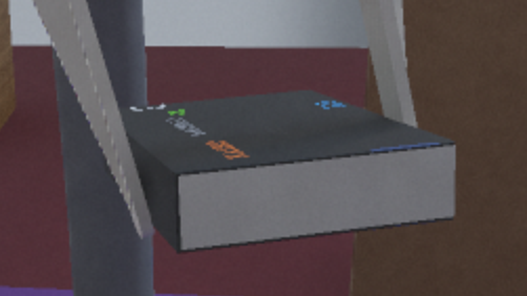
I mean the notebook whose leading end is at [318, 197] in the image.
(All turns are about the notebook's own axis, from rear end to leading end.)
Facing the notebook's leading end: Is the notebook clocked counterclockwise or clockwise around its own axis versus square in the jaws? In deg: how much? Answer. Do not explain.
13 degrees clockwise

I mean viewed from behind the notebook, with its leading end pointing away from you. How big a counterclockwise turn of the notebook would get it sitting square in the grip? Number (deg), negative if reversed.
-13

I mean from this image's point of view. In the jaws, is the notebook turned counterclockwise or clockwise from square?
clockwise
